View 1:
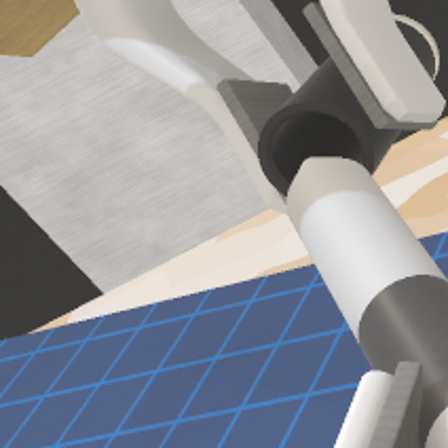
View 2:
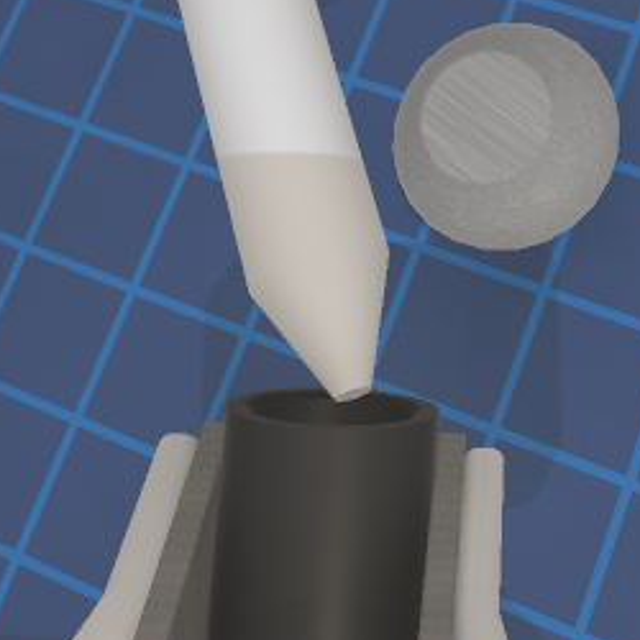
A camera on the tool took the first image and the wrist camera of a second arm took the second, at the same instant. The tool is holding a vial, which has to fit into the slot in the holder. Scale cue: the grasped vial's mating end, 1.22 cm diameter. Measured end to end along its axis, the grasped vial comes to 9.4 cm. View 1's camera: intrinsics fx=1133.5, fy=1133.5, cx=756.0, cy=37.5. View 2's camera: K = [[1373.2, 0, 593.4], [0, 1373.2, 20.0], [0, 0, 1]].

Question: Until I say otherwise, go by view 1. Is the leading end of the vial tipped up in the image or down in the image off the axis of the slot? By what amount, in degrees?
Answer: up, 3°

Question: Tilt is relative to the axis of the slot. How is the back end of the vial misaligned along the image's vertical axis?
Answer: Tilted down
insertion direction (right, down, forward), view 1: [-0.05, -0.30, 0.95]
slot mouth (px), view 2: [334, 406]
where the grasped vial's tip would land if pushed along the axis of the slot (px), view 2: [352, 405]

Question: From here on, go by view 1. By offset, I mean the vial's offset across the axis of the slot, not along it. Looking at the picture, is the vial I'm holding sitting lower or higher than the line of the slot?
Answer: lower

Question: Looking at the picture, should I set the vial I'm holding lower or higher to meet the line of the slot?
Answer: higher
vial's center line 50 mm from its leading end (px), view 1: [420, 337]
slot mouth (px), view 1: [316, 155]
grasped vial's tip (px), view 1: [311, 166]

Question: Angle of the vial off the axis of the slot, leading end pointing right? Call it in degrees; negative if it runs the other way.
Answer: -31

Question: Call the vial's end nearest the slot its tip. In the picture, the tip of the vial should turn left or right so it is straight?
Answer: right
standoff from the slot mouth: 0.9 mm
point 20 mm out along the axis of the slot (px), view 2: [352, 162]
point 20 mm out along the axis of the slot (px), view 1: [269, 215]
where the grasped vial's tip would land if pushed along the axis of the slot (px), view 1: [313, 164]
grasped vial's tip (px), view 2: [353, 394]
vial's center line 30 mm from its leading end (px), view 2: [269, 81]
